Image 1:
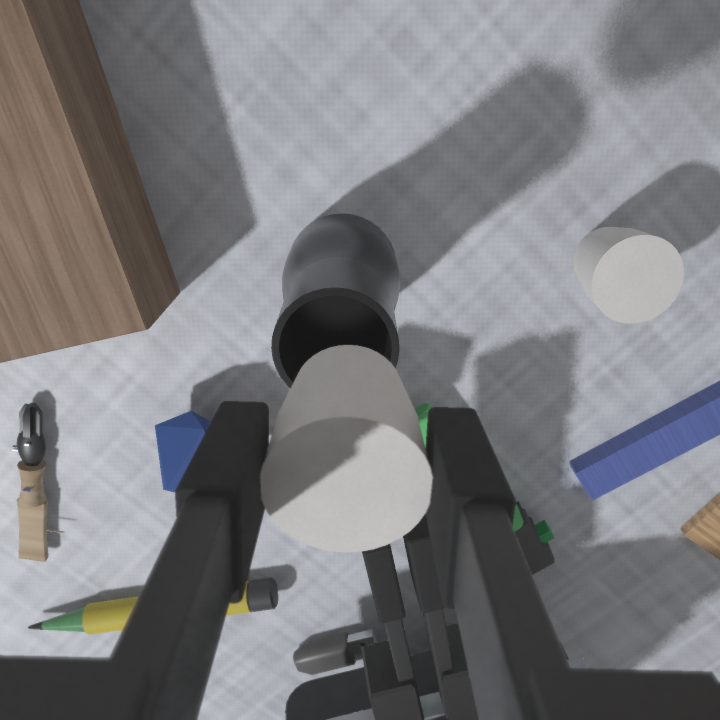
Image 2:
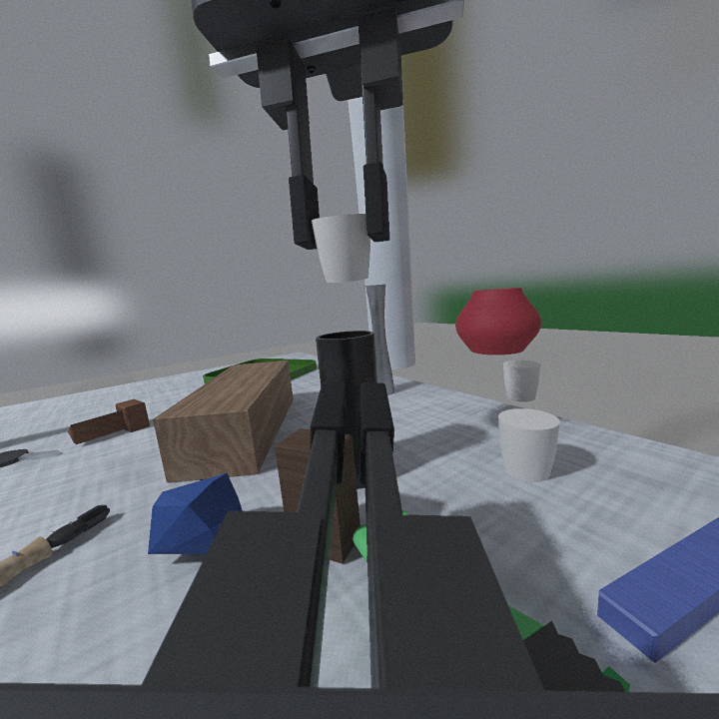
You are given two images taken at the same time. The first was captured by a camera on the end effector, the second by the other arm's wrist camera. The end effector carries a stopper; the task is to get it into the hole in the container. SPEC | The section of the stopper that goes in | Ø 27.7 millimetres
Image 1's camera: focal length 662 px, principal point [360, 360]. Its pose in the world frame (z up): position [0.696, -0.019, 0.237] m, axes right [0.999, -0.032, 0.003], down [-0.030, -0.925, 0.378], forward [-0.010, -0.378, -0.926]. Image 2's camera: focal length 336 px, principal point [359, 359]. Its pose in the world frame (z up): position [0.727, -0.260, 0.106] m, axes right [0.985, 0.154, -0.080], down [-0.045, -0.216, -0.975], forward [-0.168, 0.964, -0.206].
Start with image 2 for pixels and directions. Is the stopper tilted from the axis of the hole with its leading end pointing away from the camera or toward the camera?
Away
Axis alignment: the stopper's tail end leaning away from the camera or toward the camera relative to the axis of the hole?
Toward
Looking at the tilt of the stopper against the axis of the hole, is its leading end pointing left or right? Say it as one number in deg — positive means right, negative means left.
1
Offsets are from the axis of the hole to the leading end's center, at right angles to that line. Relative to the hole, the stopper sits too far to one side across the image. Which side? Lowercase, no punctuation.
right
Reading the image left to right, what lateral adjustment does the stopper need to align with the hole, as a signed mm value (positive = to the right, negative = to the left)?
-4.0 mm
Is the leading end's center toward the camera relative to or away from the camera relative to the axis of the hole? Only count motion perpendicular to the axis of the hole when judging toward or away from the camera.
Away
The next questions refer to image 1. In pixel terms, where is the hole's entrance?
[335, 349]
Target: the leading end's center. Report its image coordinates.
[348, 392]
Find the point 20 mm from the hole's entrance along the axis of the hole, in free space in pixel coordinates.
[332, 382]
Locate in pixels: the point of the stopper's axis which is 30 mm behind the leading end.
[346, 485]
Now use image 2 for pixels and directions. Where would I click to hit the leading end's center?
[347, 279]
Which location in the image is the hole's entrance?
[344, 334]
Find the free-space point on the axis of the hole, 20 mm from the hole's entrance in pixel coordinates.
[341, 297]
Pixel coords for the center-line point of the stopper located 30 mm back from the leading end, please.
[340, 219]
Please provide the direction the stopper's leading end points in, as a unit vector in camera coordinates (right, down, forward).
[0.10, 0.94, 0.32]
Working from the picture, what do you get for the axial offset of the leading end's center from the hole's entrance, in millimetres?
29.3 mm
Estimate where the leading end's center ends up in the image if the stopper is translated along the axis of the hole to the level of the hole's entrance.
[352, 333]
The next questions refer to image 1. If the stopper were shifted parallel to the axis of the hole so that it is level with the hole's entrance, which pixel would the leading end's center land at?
[349, 343]
